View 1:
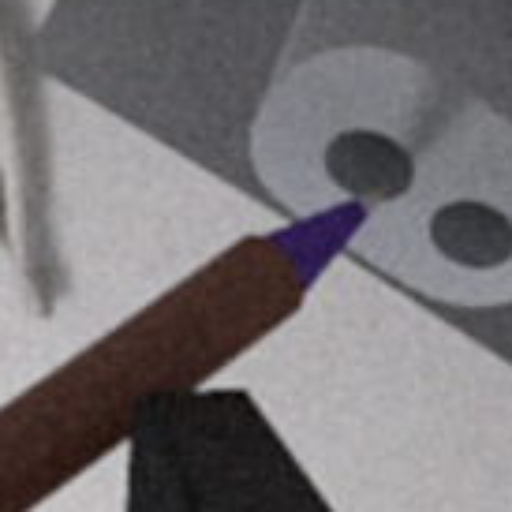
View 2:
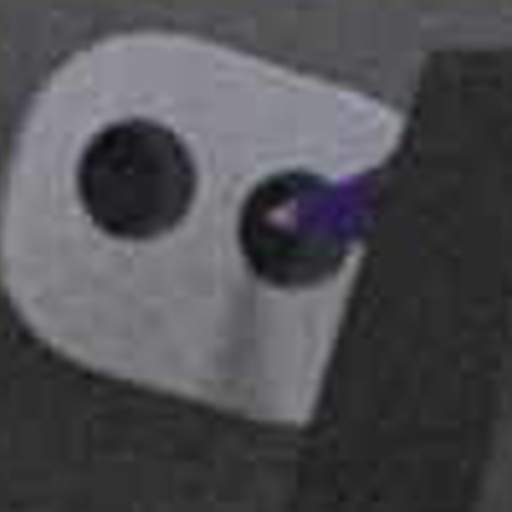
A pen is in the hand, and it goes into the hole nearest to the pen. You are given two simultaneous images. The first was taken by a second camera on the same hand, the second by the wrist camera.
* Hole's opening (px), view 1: x=368, y=166
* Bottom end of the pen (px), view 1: x=383, y=190
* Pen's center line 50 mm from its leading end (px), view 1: x=73, y=417
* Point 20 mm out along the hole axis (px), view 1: x=330, y=282
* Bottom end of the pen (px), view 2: x=271, y=217
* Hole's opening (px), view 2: x=295, y=230
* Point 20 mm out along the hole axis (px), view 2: x=342, y=234
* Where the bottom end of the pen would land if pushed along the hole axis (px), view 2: x=268, y=217
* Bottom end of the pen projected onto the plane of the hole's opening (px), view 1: x=386, y=180
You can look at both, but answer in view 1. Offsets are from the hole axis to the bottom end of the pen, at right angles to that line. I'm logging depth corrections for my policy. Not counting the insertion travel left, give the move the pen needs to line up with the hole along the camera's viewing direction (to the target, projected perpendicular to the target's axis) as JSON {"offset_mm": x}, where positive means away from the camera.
{"offset_mm": -1.3}
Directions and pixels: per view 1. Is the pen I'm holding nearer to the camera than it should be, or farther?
It's farther than it should be.
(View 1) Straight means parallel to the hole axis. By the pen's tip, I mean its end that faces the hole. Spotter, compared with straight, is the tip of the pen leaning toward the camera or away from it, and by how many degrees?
Toward the camera, 3°
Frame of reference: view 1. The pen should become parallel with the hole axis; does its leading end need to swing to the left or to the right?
Left
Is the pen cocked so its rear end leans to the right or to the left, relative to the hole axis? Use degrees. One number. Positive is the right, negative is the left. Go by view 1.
-28
